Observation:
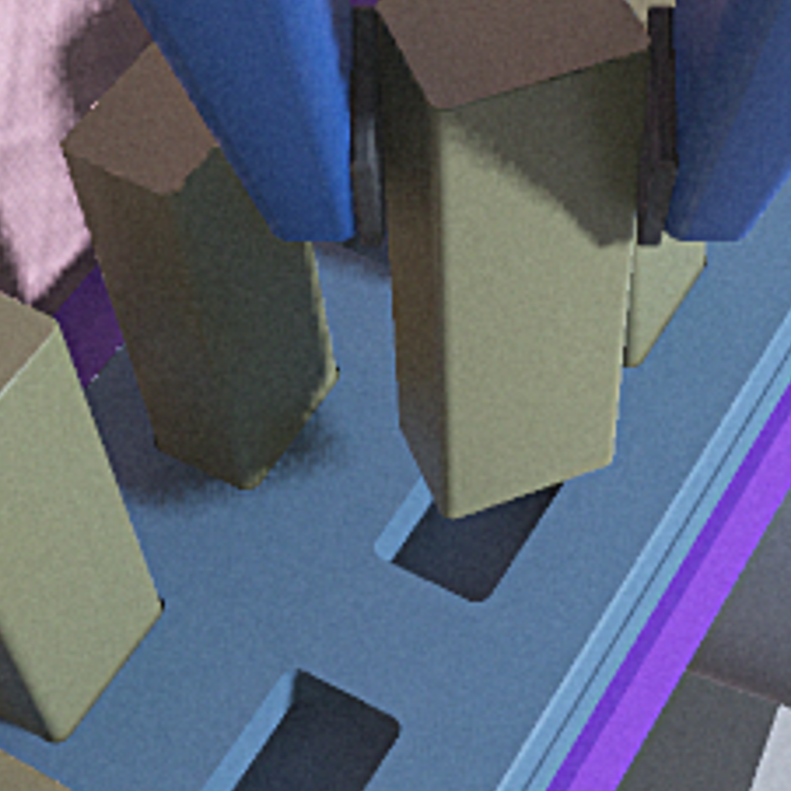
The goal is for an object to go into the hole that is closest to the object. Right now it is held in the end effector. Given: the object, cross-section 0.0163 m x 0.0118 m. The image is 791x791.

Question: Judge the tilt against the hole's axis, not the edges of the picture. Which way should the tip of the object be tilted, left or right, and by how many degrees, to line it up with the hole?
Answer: Right, 3 degrees
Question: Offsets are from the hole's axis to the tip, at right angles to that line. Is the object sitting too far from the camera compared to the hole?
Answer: No
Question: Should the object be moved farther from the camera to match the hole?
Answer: Yes
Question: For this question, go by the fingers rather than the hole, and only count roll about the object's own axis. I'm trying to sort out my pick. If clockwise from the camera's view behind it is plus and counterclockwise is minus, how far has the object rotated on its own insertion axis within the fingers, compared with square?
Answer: -23°
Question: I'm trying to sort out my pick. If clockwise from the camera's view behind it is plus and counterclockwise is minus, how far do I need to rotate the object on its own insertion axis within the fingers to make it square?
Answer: 23°
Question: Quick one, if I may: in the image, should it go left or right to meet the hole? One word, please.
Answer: left
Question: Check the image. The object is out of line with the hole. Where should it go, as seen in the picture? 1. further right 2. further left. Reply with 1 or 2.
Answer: 2
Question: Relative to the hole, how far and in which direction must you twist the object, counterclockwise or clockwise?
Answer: Twist it 37° counterclockwise.
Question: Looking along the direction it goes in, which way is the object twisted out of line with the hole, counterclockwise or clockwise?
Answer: It's twisted 37° clockwise out of line.
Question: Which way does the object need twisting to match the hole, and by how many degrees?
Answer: Counterclockwise, 37°
